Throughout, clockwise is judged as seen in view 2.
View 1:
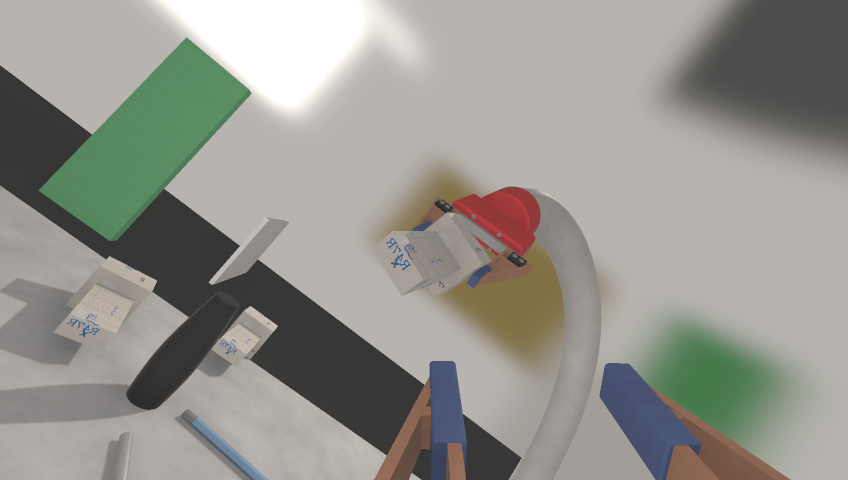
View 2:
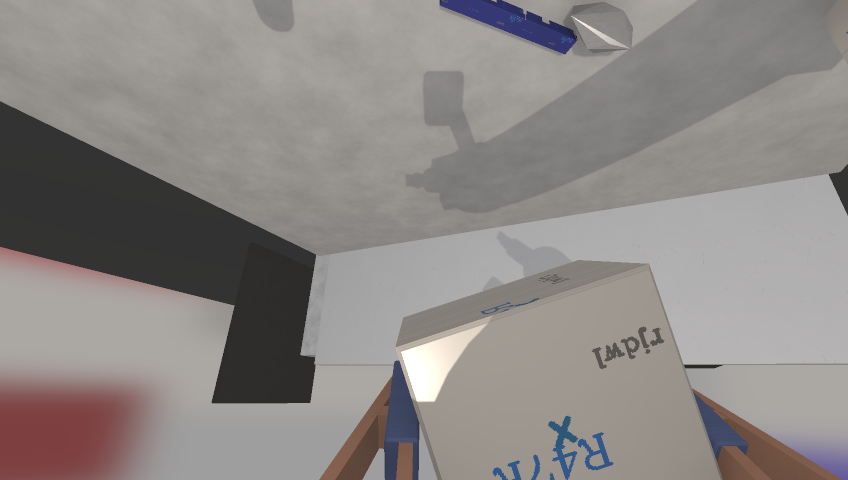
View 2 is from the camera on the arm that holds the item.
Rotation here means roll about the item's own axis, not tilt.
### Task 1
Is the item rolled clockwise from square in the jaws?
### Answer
no
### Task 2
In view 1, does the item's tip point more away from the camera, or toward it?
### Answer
toward
